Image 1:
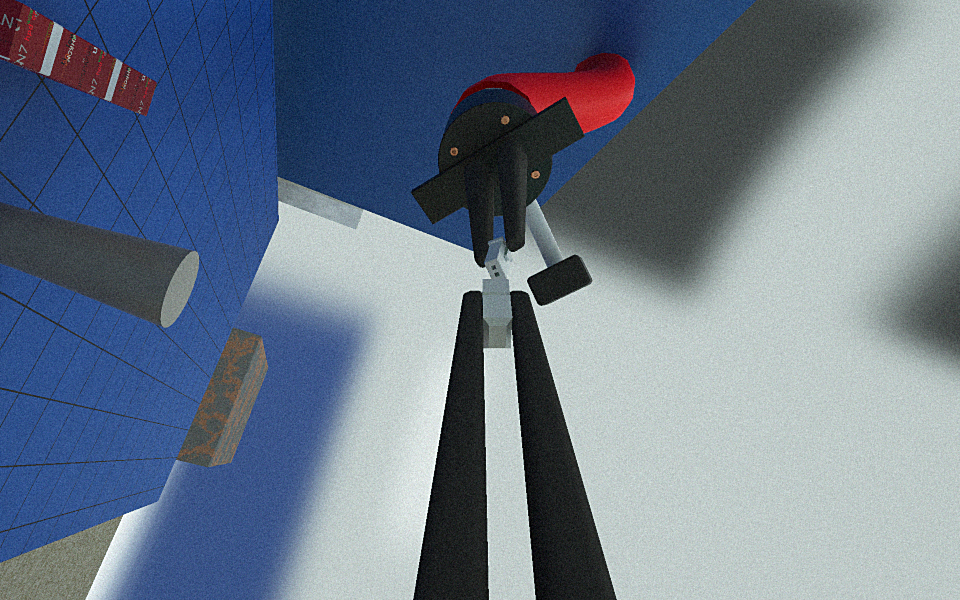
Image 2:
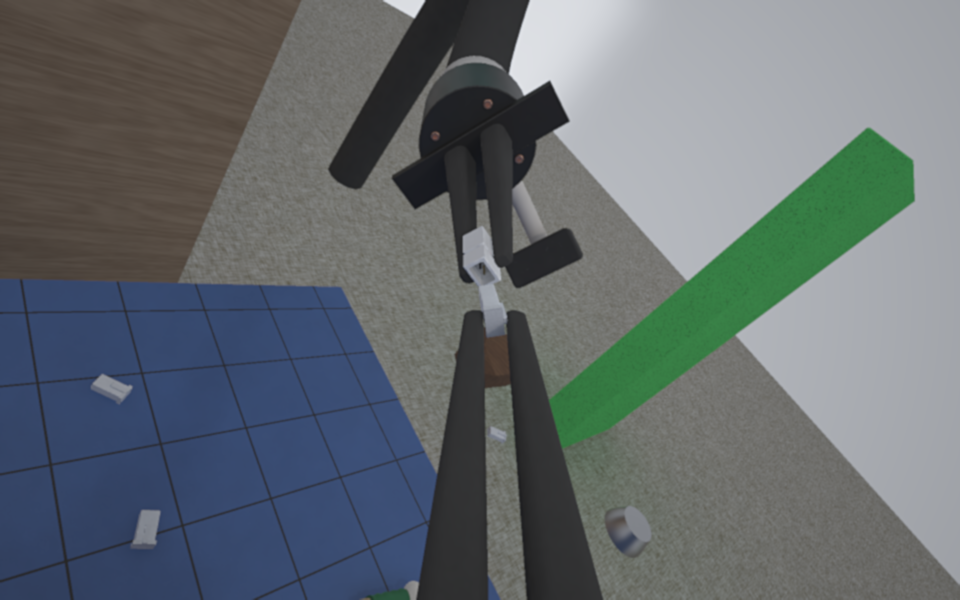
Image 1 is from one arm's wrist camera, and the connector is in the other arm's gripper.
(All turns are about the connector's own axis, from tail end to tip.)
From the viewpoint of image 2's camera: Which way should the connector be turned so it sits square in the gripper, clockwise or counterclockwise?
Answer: clockwise
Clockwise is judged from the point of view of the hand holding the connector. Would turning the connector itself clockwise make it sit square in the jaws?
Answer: yes
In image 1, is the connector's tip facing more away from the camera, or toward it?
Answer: toward
